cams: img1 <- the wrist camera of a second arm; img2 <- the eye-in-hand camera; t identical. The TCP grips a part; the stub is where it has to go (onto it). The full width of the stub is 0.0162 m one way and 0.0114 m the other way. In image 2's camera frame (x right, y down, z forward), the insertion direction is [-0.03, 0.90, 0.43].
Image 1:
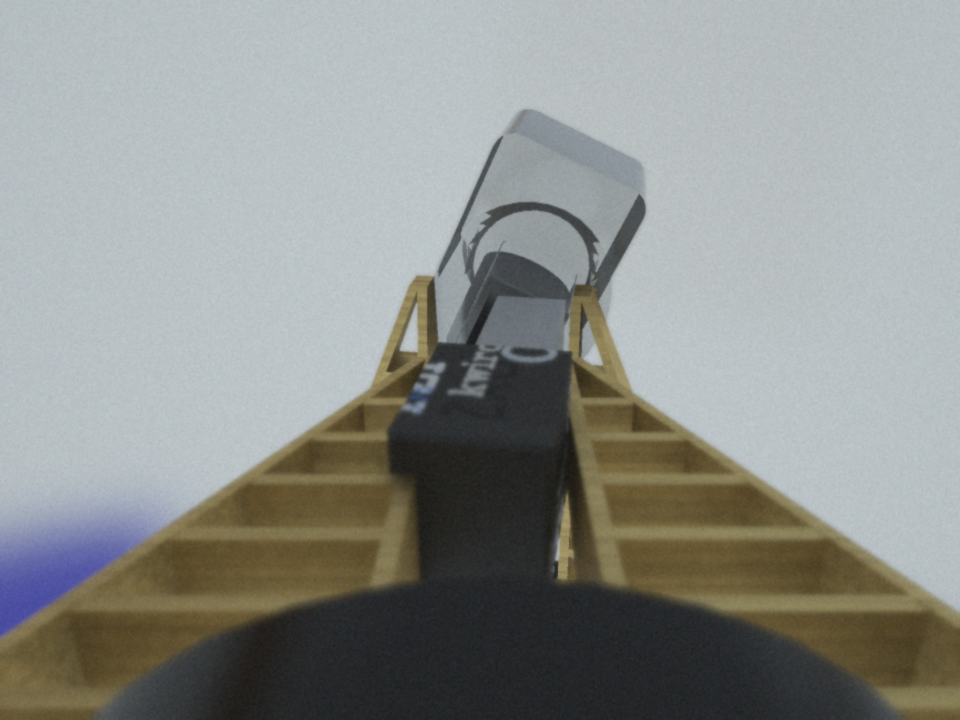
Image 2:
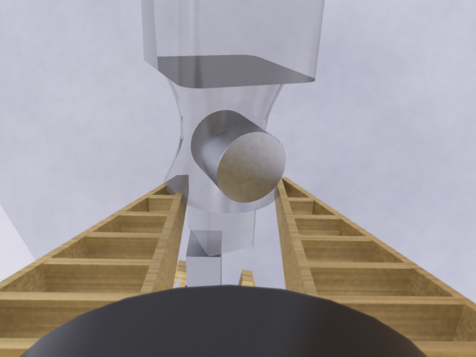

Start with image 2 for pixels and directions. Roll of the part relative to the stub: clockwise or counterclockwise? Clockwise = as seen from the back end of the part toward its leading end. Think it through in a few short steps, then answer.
Across its leading end, its midline runs from [196, 240] to [241, 230]
Matched to the stub, that would run from [195, 234] to [243, 236]
So it's rolled about 24° counterclockwise
Answer: Counterclockwise

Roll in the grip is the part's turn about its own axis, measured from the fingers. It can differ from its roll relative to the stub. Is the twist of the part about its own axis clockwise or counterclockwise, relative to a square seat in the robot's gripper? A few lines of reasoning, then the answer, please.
Across its leading end, its midline runs from [196, 240] to [241, 230]
Square in the fingers, that would run from [195, 234] to [243, 236]
So it's rolled about 24° counterclockwise
Answer: Counterclockwise

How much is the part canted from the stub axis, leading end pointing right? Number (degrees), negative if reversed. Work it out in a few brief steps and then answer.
Leading end at [219, 235]
50 mm back along its center line: [224, 87]
If it were straight, that would be at [220, 87]
The difference has a component of 3.5 px right
At about 3.49 px/mm, that's 3.5 / 3.49 = 1.0 mm
Its back end leans asin(1.0 / 50) = 1° that way, so its leading end points left
Answer: -1

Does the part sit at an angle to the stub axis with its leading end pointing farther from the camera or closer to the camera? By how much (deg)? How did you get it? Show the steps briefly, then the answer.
If it were straight, the part would be seen about 57° from end-on
It's seen about 58° from end-on
Its back end leans 58 - 57 = 1° farther from the camera, so its leading end points closer to the camera
Answer: Closer, 1°

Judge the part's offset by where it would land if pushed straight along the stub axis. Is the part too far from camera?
No
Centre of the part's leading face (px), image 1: [505, 341]
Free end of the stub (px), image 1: [530, 341]
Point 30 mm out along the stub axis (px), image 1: [550, 281]
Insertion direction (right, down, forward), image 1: [-0.17, 0.42, -0.89]
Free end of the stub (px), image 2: [204, 242]
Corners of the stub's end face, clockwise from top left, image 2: [190, 230], [222, 230], [220, 257], [185, 256]
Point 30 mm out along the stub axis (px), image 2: [204, 163]
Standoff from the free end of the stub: 4.9 mm
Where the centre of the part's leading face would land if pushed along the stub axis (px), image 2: [219, 247]
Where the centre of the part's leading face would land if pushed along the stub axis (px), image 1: [501, 353]

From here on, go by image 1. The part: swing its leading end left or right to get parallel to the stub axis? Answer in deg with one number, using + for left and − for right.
+1
